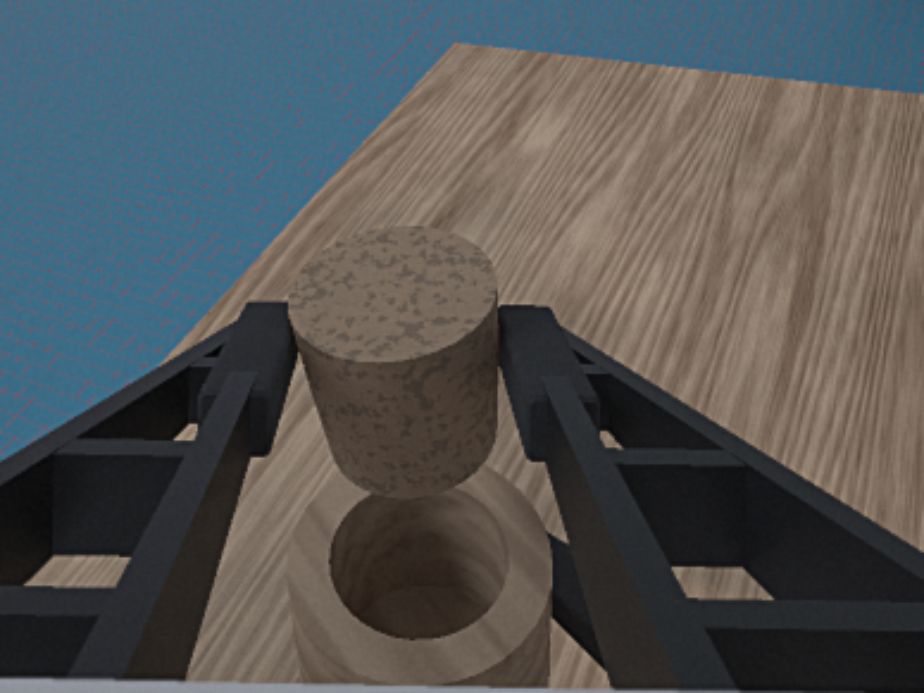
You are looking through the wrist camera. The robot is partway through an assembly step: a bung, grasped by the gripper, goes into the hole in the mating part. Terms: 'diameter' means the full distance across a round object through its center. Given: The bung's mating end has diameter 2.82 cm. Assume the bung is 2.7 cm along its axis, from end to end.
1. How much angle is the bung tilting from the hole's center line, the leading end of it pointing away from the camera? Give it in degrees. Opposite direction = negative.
-0.3
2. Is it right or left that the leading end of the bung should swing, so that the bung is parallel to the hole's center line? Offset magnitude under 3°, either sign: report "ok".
left
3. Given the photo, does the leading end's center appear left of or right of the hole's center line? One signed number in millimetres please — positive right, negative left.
+0.1
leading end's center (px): (412, 428)
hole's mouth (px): (418, 554)
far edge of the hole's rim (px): (415, 481)
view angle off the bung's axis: 44.9°
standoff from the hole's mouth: 26.3 mm
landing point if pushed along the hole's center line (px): (418, 549)
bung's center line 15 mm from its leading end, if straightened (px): (408, 351)
